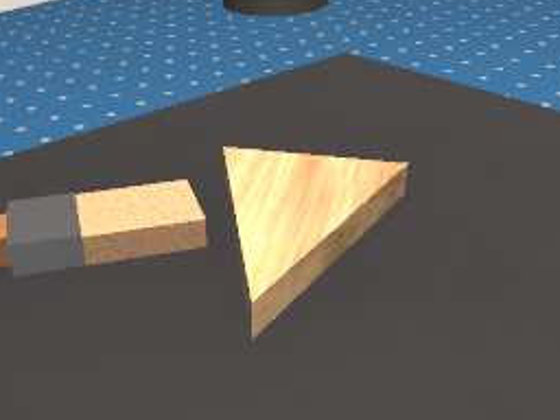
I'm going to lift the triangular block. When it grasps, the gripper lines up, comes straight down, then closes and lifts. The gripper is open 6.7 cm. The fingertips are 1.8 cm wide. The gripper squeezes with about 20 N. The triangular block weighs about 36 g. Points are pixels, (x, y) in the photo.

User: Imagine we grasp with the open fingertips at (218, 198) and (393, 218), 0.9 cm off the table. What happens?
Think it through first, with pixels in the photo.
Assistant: Way in: clear.
The fingers overlap it by 0.5 cm from their tips.
Width at the pads: 5.7 cm
Once gripped, the pads press on it about 20° from head-on.
Weight: about 36 g
Center of mass: (295, 209), 0.1 cm horizontally from the middle of where it's gripped
The pads can hold that.
Answer: It's held firmly, and lifts cleanly.
